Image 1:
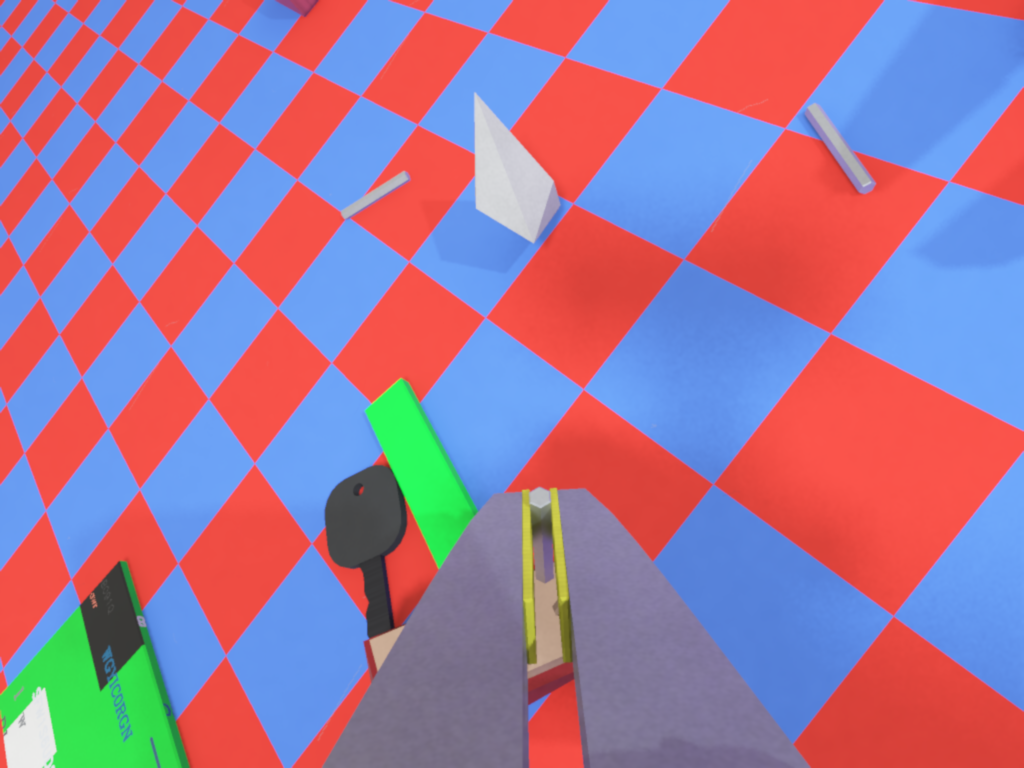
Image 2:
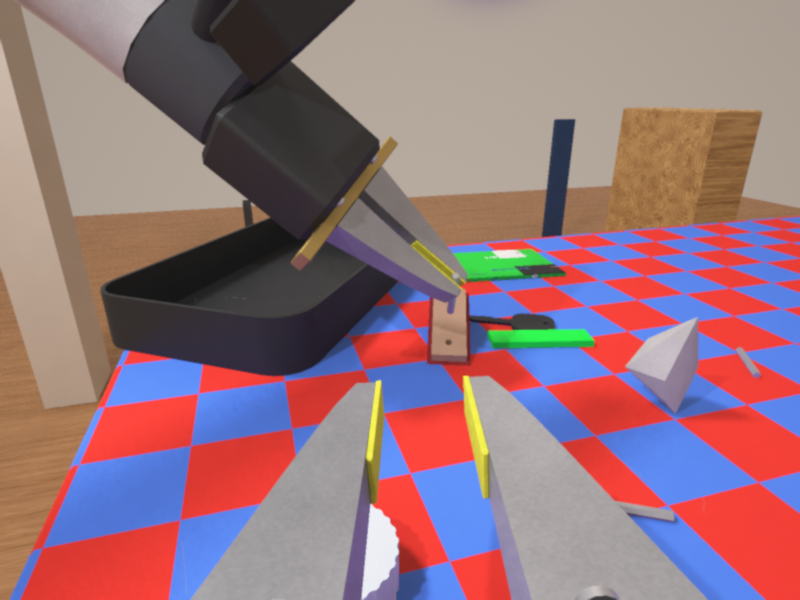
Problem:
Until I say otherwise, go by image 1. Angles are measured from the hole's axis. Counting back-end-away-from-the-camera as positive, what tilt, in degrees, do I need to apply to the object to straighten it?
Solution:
-4 degrees

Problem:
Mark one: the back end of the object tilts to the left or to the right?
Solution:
right

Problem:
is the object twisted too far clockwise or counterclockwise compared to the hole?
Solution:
clockwise

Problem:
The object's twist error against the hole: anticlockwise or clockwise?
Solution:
The twist error is clockwise.

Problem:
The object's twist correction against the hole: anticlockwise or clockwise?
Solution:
The twist correction is anticlockwise.

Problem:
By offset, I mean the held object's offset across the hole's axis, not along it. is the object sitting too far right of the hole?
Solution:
no

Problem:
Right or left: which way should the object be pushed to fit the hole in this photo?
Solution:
It should be pushed to the right.
